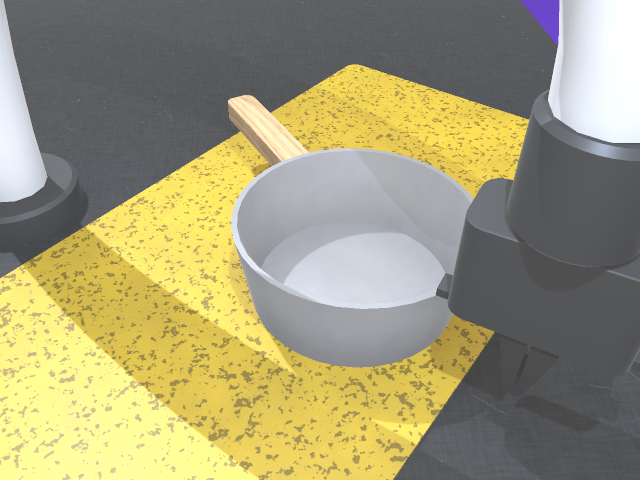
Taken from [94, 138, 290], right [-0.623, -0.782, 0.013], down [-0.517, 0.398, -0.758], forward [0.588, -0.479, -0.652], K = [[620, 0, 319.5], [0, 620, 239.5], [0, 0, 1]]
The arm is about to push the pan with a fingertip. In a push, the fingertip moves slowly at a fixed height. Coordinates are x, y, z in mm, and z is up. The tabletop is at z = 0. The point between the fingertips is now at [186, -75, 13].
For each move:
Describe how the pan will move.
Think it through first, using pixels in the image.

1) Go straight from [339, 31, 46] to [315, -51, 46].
Center of mass: [349, 256]
Path: [195, 268] to [332, 233]
The line of the push goes through the center of mass.
That leaves almost no lever to turn it.
Answer: It slides along with almost no turn.
